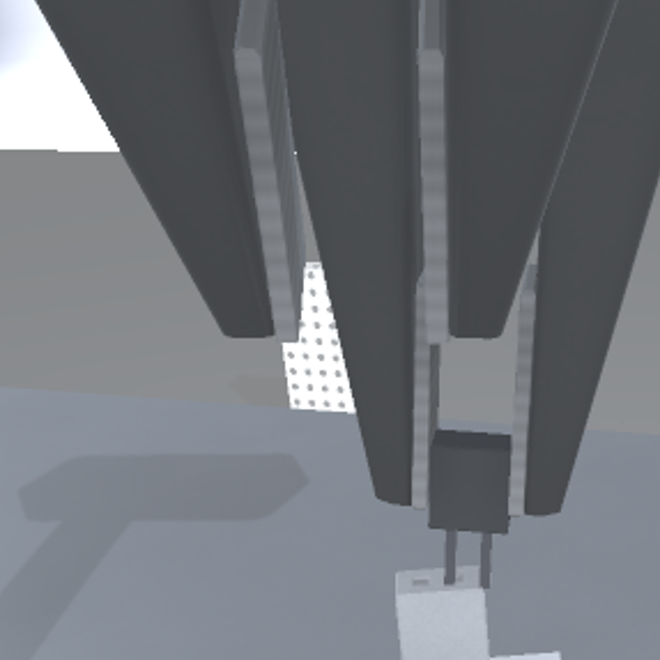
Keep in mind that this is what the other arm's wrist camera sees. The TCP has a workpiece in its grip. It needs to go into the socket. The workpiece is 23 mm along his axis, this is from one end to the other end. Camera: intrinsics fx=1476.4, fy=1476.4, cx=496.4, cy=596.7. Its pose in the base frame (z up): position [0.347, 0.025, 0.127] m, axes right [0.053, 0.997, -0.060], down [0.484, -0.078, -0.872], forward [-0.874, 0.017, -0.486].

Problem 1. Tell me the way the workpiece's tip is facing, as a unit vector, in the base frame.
[-0.01, -0.11, -0.99]
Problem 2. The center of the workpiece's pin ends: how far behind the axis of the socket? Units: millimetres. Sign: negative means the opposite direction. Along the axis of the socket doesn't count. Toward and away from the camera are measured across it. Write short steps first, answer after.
Tip at (467, 584), socket at (439, 579)
Gap along the axis ≈ 1.4 mm
Pushed straight in, it lands at (468, 592)
Its miss has a component of 15.4 px toward the viewer
Scale that way ≈ 3.25 px/mm
Offset = 15.4 / 3.25 = 4.7 mm
Final answer: -4.7
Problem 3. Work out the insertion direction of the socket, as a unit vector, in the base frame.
[0.00, 0.00, -1.00]
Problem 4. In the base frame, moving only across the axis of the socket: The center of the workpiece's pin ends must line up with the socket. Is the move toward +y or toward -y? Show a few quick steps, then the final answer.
Move to the right ≈ -4.1 mm, along [-0.01, 1.00, 0.00]
Move away from the viewer ≈ 4.7 mm, along [-1.00, -0.01, 0.00]
y: -4.1 × 1.0 + 4.7 × -0.01 = -4.1 mm
Final answer: -y
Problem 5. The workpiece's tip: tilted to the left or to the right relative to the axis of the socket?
Left
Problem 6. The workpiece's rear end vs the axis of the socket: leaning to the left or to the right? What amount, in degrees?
6 deg right
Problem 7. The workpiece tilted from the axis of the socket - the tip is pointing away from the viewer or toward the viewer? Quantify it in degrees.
1 deg away
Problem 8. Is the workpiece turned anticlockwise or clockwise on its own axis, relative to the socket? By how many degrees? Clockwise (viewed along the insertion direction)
8 deg clockwise
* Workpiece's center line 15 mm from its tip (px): (471, 490)
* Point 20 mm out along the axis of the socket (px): (427, 455)
